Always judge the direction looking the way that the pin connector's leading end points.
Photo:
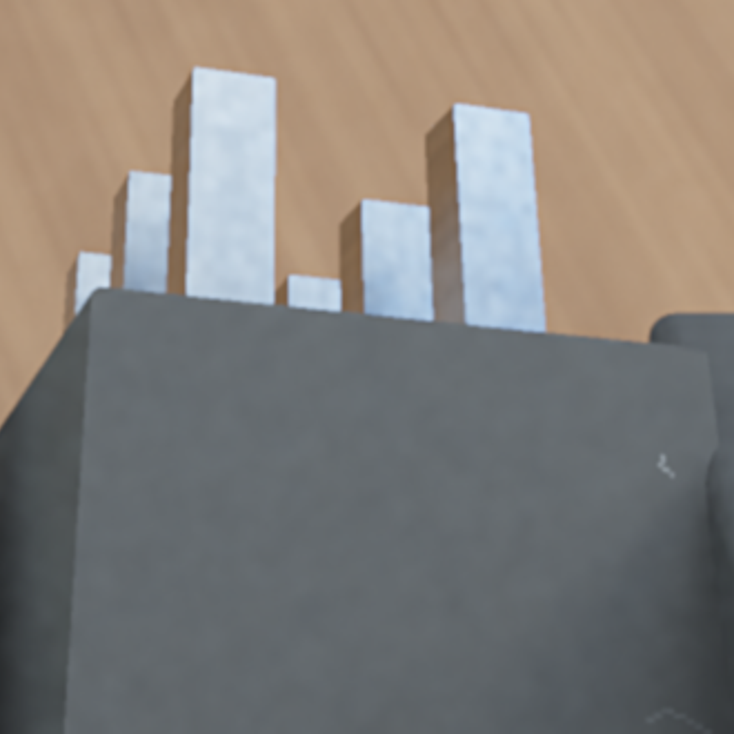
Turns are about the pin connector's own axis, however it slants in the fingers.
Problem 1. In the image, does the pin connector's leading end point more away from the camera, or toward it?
away
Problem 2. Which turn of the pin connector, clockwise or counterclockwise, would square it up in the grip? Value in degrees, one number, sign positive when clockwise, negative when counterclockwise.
-18
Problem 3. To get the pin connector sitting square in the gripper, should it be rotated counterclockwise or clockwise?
counterclockwise
